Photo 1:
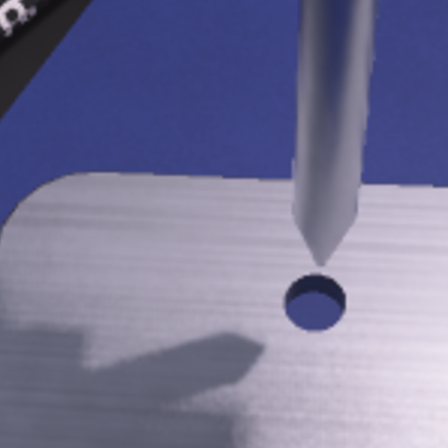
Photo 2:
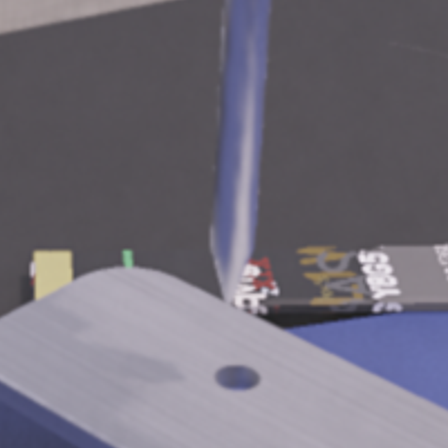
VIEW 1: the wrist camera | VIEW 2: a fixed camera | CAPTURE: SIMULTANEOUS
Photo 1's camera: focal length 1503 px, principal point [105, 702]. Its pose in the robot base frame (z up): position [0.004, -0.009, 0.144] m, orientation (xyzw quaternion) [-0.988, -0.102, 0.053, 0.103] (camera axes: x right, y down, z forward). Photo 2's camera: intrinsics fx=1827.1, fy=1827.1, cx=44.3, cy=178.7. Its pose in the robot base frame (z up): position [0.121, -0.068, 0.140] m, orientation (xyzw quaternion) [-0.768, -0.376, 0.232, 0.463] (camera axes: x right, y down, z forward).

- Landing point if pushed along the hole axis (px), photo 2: [224, 385]
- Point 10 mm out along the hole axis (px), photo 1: [321, 242]

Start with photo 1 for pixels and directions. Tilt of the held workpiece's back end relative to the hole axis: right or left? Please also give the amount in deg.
1° left

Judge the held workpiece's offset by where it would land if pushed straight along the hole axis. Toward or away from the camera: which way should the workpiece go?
Away from the camera

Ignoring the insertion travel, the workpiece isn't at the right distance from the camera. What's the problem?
It's too close to the camera.

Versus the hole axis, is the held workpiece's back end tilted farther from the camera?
Yes

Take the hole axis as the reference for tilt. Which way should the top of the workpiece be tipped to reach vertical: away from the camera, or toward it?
toward
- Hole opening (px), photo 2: [237, 377]
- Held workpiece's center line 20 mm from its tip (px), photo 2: [239, 131]
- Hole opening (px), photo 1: [314, 302]
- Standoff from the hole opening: 11 mm
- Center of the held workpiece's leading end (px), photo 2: [228, 302]
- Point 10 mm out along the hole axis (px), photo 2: [241, 300]
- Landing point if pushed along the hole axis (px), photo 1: [313, 326]
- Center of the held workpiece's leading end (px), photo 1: [321, 263]
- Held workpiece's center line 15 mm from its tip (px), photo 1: [329, 142]

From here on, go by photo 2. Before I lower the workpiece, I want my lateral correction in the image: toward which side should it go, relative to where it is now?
The right.

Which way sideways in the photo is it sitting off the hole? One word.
left
